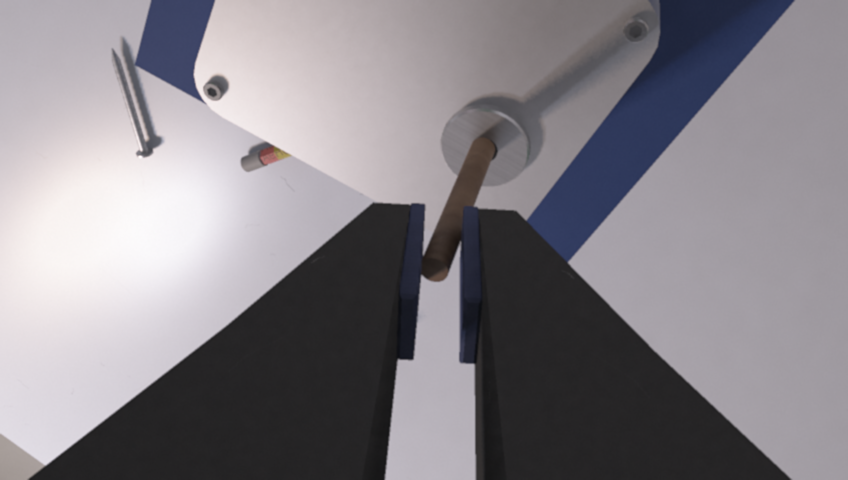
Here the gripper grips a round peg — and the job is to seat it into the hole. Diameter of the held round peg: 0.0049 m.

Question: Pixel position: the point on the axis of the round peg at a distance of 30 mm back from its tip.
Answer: [447, 235]
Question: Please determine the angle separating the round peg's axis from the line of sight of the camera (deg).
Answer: 32°
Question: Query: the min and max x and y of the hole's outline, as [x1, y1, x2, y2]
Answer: [470, 137, 497, 162]
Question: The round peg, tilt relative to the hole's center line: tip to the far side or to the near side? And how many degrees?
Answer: near side, 1°
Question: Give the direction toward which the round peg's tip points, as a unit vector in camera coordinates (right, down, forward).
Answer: [0.26, -0.59, 0.77]
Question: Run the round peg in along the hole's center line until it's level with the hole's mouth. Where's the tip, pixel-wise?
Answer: [483, 147]
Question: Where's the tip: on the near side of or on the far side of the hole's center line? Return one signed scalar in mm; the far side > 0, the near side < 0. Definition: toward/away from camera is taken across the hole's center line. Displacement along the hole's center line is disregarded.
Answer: -0.5
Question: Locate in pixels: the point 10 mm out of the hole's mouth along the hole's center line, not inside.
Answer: [475, 176]
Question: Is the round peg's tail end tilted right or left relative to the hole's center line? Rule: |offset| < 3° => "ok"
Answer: ok
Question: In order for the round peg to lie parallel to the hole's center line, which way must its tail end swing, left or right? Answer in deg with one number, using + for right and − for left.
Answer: +2
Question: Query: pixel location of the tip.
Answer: [482, 148]
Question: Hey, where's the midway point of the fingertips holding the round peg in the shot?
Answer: [442, 232]
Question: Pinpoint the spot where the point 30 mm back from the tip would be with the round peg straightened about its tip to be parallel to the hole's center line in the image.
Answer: [453, 236]
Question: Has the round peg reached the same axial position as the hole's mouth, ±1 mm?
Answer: yes
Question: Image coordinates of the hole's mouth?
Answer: [483, 150]
